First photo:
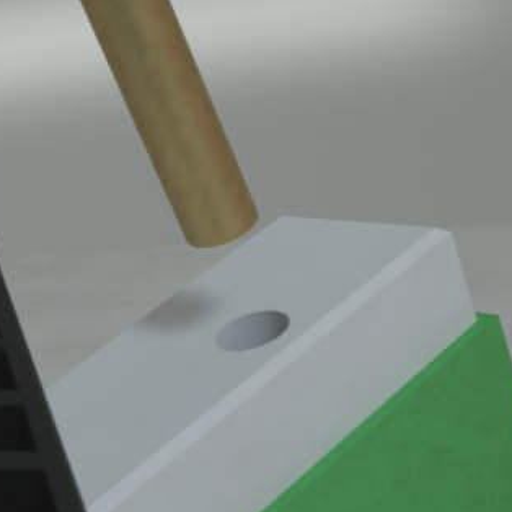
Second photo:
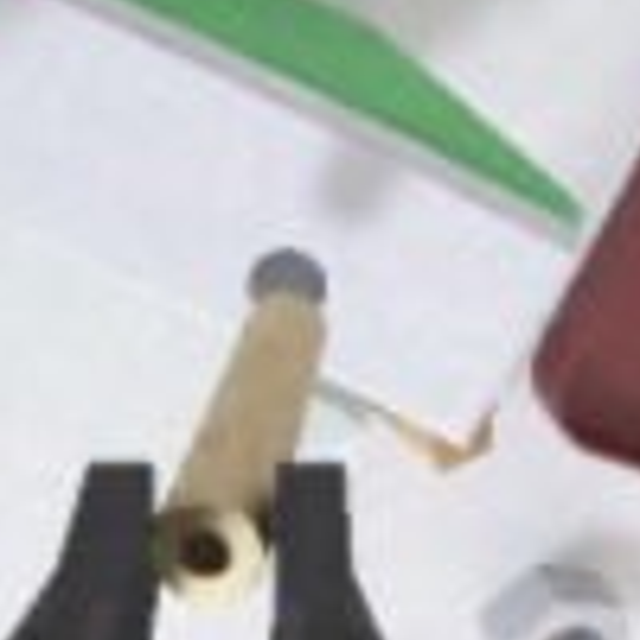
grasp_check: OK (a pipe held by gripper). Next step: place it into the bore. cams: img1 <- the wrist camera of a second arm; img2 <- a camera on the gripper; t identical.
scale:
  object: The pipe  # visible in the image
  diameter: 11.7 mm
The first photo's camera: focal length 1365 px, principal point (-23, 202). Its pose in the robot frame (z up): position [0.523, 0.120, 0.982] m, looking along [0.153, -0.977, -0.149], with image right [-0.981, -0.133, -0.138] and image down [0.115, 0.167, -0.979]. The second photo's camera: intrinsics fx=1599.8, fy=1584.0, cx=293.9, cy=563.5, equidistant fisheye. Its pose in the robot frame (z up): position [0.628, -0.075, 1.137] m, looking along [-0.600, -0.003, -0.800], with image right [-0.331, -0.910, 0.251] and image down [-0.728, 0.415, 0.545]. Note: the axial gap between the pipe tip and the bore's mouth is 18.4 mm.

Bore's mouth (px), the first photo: (251, 330)
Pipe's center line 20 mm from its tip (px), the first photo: (173, 114)
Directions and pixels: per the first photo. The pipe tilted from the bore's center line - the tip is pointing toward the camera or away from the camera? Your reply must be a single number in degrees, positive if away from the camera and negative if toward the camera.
5
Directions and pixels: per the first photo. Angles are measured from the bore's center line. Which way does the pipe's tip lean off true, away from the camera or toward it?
Away
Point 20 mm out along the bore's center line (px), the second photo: (286, 327)
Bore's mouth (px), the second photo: (287, 286)
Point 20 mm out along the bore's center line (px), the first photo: (211, 218)
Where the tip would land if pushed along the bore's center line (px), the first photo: (258, 329)
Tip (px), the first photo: (222, 226)
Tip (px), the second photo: (286, 331)
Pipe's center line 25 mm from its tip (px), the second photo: (265, 389)
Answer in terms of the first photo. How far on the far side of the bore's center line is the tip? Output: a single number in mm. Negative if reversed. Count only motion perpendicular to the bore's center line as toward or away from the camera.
-0.4
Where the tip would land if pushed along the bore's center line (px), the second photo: (287, 293)
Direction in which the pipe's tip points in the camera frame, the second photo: [0.10, -0.43, 0.90]
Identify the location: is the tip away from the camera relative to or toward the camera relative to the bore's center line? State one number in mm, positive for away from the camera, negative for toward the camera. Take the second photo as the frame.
1.2
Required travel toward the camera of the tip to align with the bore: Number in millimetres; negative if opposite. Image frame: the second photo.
1.2
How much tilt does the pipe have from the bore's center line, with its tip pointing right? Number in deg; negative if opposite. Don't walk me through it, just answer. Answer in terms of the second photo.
6
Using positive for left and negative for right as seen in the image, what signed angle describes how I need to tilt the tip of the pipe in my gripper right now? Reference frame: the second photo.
6°
